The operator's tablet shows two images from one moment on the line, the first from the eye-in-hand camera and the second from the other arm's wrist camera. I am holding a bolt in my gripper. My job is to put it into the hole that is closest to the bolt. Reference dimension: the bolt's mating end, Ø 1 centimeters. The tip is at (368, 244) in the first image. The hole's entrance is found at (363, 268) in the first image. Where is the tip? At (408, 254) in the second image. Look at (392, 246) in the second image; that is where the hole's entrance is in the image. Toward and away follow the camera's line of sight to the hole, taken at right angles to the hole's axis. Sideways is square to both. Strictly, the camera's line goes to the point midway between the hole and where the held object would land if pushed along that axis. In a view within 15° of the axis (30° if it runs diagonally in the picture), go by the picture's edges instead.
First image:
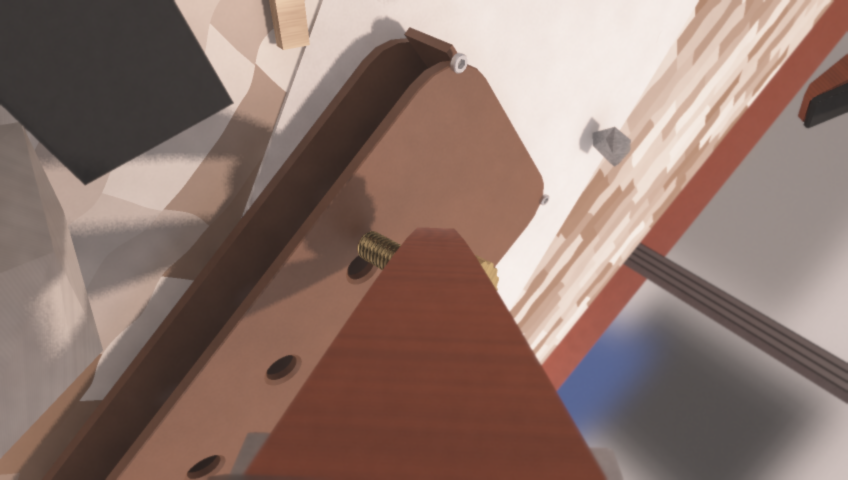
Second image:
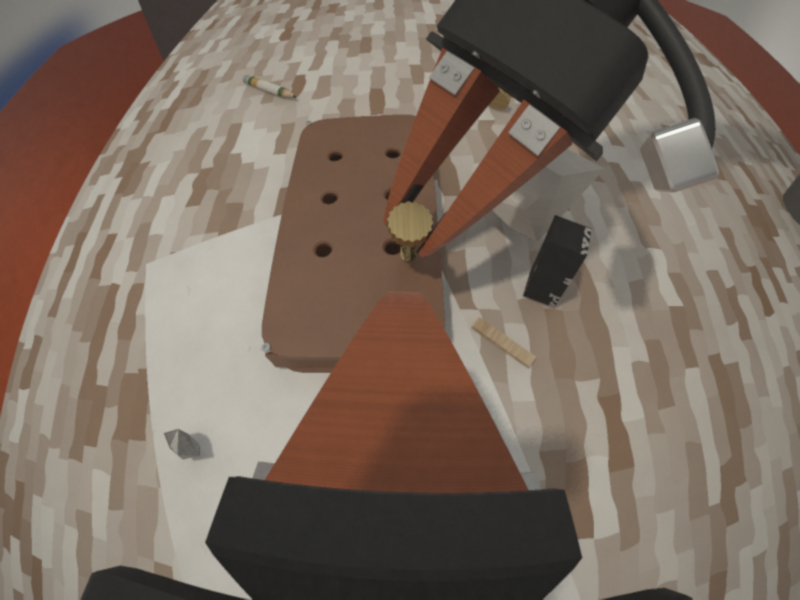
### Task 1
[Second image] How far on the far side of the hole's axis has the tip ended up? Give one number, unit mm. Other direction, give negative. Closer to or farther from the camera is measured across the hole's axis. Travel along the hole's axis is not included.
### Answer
-9

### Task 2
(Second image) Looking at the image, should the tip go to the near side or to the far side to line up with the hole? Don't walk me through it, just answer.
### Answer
Far side

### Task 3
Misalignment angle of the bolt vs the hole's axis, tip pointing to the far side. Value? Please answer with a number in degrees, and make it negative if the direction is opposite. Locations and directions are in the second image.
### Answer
11

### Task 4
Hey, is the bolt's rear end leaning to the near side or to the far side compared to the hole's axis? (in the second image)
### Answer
Near side
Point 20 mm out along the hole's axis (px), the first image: (397, 302)
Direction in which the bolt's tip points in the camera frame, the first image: [-0.72, -0.36, 0.60]
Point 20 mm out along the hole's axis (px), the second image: (391, 227)
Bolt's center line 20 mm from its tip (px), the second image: (409, 240)
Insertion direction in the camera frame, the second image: [0.04, 0.47, 0.88]
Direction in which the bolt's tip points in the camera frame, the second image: [0.01, 0.30, 0.95]
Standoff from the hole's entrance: 4 mm
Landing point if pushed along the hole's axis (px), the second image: (408, 257)
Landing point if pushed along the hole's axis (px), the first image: (362, 238)

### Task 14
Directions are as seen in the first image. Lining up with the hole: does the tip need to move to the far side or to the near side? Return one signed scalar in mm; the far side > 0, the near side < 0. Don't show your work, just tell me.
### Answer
11

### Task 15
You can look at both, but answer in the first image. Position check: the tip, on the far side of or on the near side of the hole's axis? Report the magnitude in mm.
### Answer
11 mm to the near side
